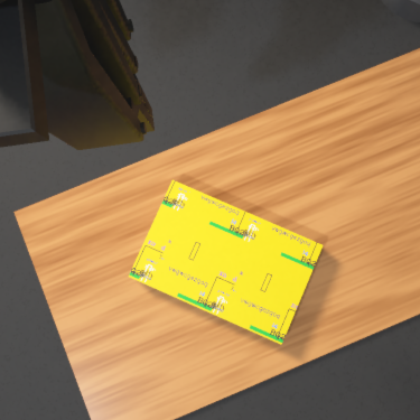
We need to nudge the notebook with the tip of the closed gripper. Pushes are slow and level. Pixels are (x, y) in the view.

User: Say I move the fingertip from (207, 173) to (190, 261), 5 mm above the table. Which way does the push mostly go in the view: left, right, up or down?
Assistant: down

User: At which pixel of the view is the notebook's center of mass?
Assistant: (226, 260)

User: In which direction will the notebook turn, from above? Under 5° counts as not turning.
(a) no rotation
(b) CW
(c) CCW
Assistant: c
